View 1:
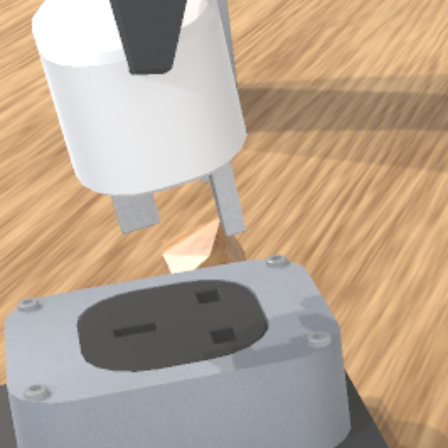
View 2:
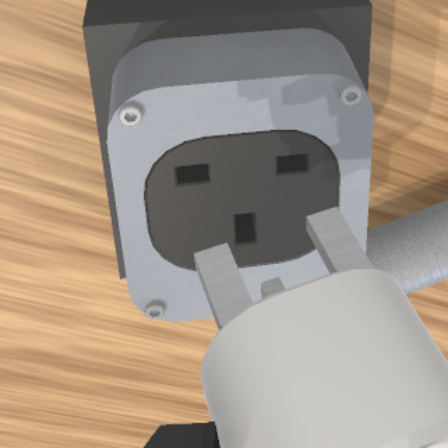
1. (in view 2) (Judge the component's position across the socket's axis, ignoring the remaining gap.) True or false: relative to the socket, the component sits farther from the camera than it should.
False
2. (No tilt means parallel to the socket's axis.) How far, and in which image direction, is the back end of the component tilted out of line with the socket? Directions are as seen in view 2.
12° to the right
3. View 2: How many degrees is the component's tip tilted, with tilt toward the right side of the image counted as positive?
-12°
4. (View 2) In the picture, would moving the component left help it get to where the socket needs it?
Yes
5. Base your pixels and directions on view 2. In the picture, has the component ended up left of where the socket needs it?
No
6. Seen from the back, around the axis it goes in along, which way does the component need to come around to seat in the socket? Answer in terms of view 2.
Clockwise
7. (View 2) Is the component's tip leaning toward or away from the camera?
It's leaning toward the camera.
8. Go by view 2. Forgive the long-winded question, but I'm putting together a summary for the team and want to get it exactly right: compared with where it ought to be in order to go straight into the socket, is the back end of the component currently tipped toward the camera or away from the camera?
Away
